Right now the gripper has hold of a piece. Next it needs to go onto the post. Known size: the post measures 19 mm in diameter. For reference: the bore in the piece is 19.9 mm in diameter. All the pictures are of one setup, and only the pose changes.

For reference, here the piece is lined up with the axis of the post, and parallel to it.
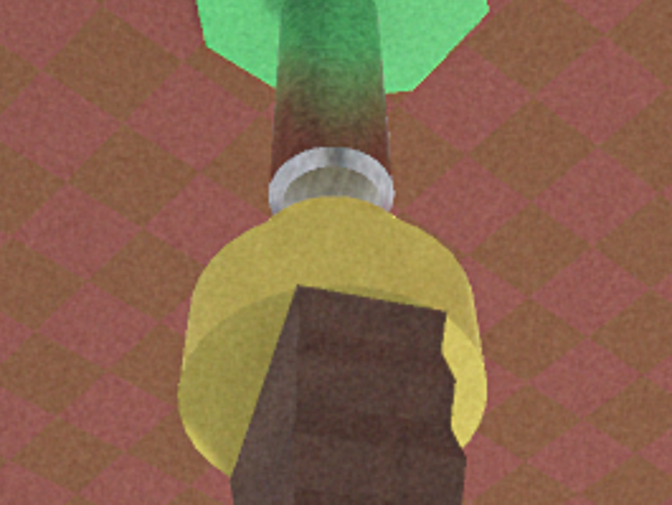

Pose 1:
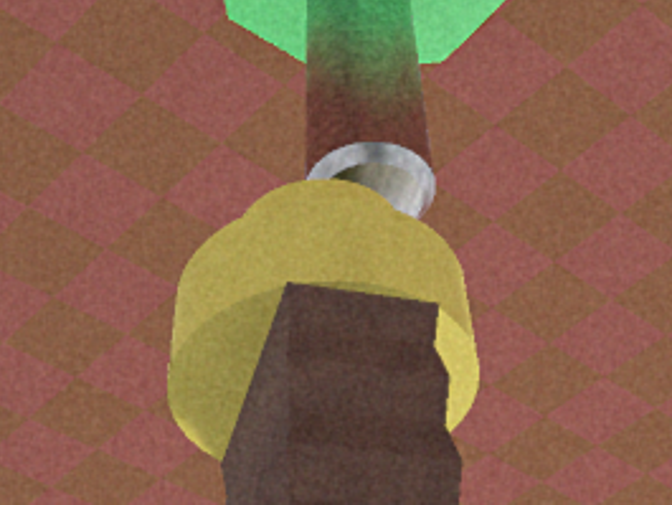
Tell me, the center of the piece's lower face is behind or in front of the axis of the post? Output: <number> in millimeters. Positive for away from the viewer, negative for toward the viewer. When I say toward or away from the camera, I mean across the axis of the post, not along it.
0.9
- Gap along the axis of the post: 5.5 mm
